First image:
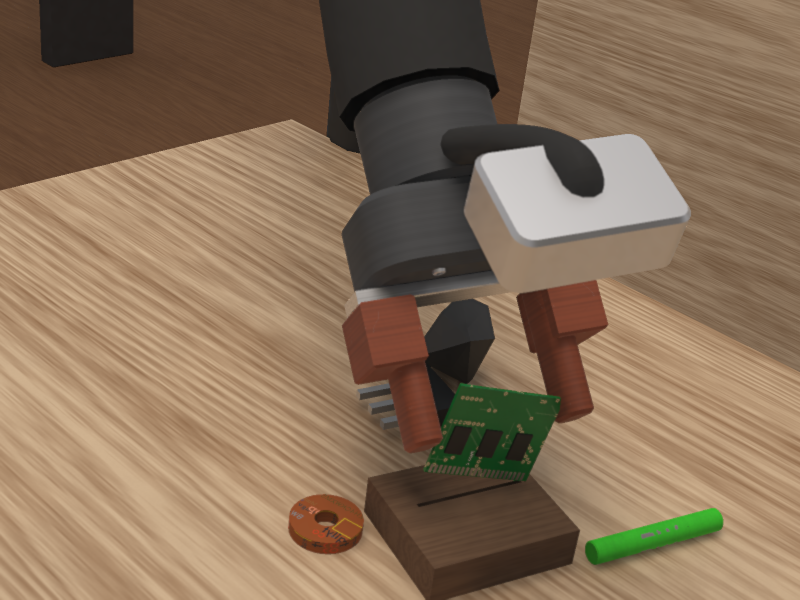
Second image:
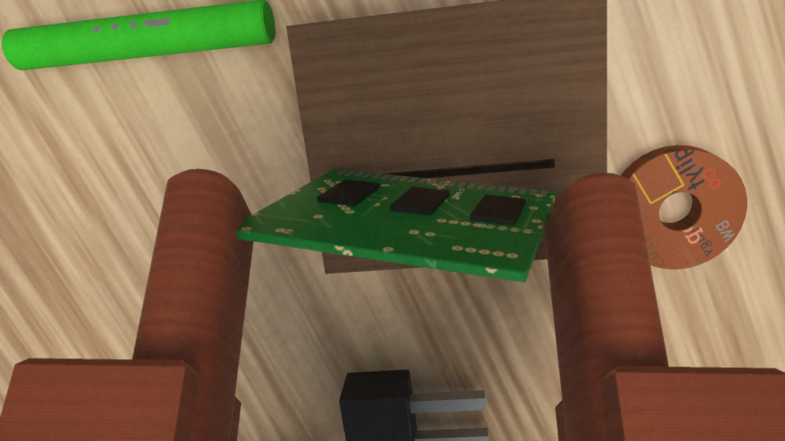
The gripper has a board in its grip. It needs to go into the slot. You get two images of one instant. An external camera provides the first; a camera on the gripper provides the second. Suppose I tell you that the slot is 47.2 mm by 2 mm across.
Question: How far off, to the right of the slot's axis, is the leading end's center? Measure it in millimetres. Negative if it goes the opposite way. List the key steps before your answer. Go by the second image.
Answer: Leading end at (437, 183), slot at (443, 172)
Gap along the axis ≈ 8.3 mm
Pushed straight in, it lands at (438, 173)
Its miss has a component of 5.0 px left
Scale that way ≈ 4.61 px/mm
Offset = 5.0 / 4.61 = 1.1 mm
Final answer: -1.1
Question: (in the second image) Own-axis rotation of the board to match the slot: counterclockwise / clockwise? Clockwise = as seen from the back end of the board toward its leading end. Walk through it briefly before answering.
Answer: Across its leading end, its midline runs from (335, 172) to (553, 194)
Matched to the slot, that would run from (336, 184) to (553, 181)
So it's rolled about 7° clockwise
Final answer: Counterclockwise
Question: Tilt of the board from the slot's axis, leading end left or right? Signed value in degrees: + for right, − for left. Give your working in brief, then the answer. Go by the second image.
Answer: Leading end at (437, 183)
30 mm back along its center line: (386, 231)
If it were straight, that would be at (434, 233)
The difference has a component of 48.1 px left
At about 6.28 px/mm, that's 48.1 / 6.28 = 7.7 mm
Its back end leans asin(7.7 / 30) = 15° that way, so its leading end points right
Final answer: 15
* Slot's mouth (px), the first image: (470, 493)
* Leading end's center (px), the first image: (475, 475)
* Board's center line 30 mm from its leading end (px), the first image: (504, 412)
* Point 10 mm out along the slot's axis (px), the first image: (473, 472)
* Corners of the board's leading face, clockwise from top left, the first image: (423, 469), (523, 479), (525, 481), (425, 472)
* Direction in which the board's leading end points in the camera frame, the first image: [-0.34, 0.86, 0.38]
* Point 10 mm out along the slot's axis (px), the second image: (443, 185)
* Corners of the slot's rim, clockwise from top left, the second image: (337, 177), (554, 158), (554, 167), (338, 185)
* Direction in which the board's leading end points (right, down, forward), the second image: [0.35, -0.31, 0.88]
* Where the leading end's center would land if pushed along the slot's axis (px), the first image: (472, 492)
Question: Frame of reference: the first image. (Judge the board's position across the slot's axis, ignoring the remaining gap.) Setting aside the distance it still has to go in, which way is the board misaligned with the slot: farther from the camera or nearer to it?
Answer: Farther
